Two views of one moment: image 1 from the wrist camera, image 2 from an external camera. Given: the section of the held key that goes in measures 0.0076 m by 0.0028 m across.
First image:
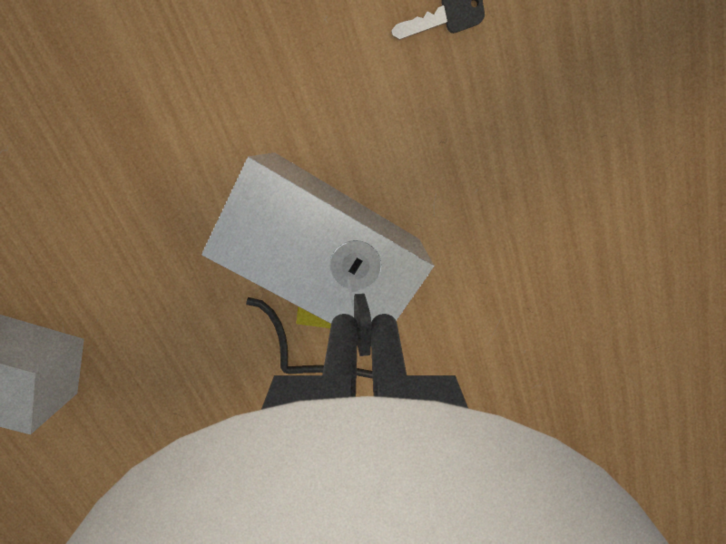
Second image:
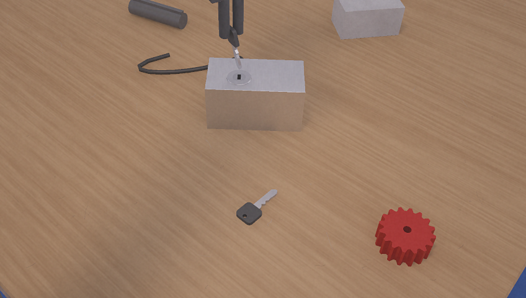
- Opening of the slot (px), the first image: (355, 266)
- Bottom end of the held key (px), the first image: (350, 277)
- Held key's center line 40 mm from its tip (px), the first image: (362, 327)
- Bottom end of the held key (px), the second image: (239, 68)
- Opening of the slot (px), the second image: (239, 77)
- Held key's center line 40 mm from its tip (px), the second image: (231, 34)
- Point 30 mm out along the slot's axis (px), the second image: (239, 52)
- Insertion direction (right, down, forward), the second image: [-0.03, 0.70, 0.71]
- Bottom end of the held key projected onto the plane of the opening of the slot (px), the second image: (239, 74)
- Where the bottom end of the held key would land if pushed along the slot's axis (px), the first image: (350, 271)
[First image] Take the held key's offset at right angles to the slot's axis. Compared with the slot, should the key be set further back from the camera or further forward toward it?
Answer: Further forward
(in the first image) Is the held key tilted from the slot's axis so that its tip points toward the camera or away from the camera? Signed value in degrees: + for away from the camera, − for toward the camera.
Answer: -7
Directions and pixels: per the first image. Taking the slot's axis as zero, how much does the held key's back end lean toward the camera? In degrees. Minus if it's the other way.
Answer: -7
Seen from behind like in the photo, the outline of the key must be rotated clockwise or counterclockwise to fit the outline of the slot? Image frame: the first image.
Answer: clockwise
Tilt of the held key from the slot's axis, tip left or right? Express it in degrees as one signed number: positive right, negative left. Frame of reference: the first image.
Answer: -9
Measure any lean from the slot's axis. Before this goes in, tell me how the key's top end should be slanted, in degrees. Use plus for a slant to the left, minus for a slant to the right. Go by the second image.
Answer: -11°
